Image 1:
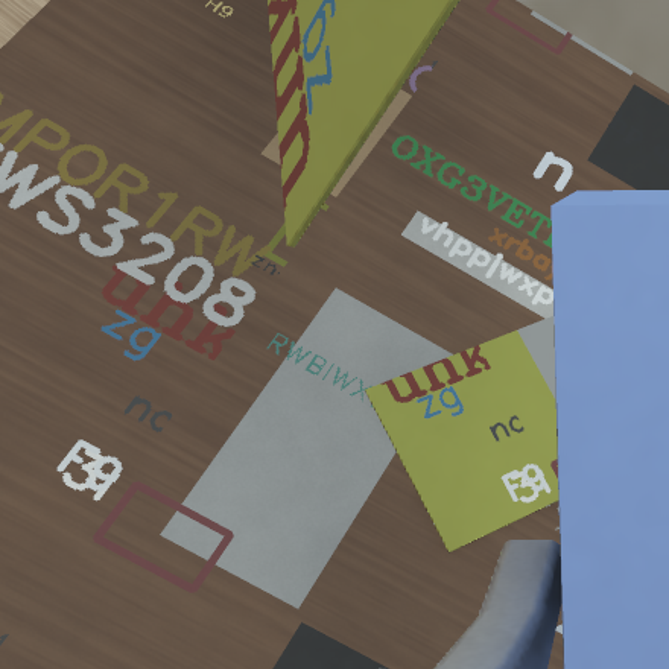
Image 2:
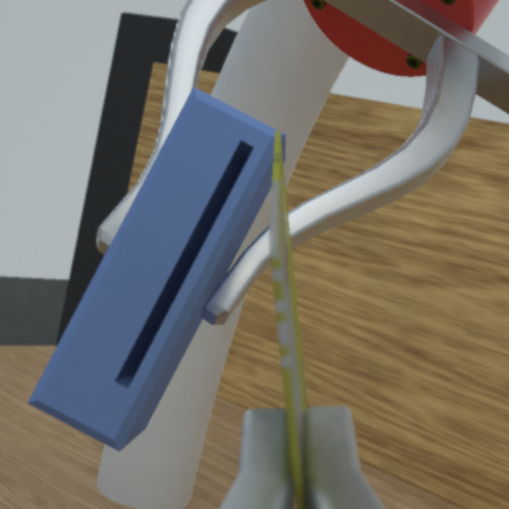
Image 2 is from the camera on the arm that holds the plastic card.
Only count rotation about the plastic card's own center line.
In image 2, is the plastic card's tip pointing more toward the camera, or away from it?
Away

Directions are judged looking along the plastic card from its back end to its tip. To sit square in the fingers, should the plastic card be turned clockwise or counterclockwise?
Clockwise

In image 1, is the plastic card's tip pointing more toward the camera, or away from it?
Toward

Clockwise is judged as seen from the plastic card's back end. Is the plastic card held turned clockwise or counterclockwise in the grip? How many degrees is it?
4° counterclockwise

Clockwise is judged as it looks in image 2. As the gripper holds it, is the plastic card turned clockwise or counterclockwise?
Counterclockwise

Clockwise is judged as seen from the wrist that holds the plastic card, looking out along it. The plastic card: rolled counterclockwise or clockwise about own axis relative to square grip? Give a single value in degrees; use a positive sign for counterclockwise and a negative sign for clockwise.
4
